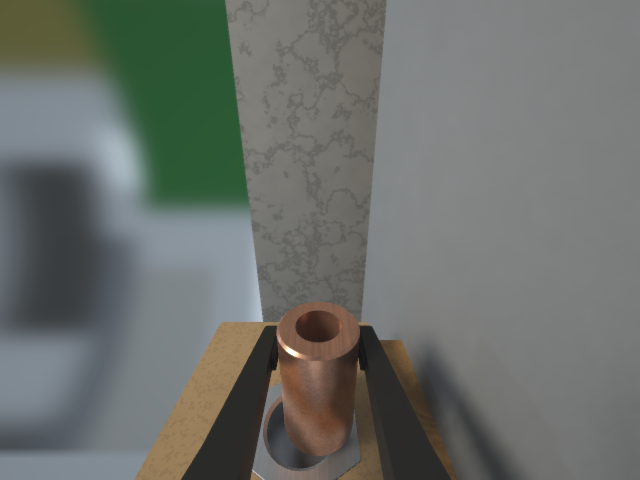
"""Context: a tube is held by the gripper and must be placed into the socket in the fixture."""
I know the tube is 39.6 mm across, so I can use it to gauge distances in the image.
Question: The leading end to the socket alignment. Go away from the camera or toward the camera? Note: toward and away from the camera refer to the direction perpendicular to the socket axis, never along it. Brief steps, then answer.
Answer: Leading end at (318, 415), socket at (302, 423)
Gap along the axis ≈ 1.2 mm
Pushed straight in, it lands at (318, 417)
Its miss has a component of 4.7 px away from the camera
Scale that way ≈ 1.81 px/mm
Offset = 4.7 / 1.81 = 2.6 mm
=> toward
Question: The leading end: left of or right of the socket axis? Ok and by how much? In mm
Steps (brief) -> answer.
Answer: Leading end at (318, 415), socket at (302, 423)
Gap along the axis ≈ 1.2 mm
Pushed straight in, it lands at (318, 417)
Its miss has a component of 16.1 px right
Scale that way ≈ 1.74 px/mm
Offset = 16.1 / 1.74 = 9.3 mm
=> right, 9.3 mm
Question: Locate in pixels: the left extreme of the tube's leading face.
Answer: (284, 418)
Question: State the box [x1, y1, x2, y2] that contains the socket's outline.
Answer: [266, 390, 338, 465]
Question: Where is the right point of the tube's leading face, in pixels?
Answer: (352, 413)
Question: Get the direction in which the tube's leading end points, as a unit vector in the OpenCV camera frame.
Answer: [0.00, 0.92, 0.39]
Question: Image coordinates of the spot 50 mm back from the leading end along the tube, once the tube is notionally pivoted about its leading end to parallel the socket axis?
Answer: (318, 351)
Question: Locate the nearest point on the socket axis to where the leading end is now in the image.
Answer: (302, 421)
